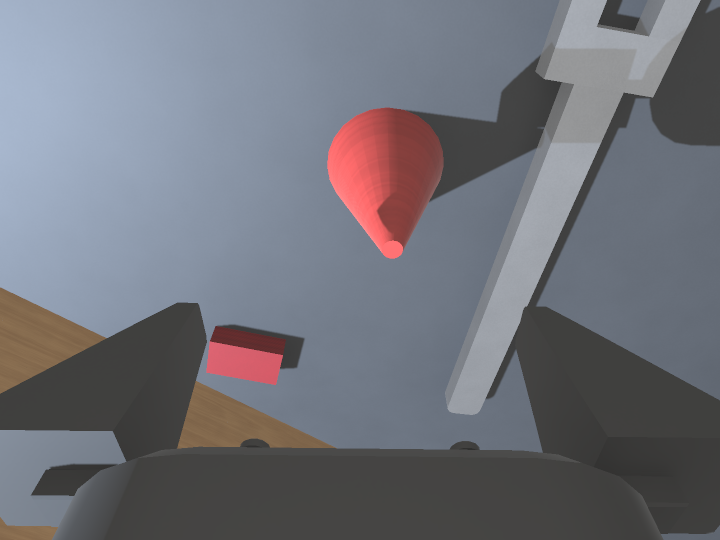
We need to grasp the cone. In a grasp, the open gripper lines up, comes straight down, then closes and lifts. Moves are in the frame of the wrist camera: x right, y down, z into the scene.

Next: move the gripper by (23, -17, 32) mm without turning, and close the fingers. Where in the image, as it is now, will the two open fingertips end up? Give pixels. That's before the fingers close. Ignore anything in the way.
(300, 260) and (556, 263)

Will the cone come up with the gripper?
No

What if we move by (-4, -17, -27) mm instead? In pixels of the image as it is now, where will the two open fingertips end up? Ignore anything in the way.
(142, 257) and (539, 261)

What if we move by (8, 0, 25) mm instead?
(253, 313) and (519, 316)

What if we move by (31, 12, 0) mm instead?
(318, 366) and (634, 370)
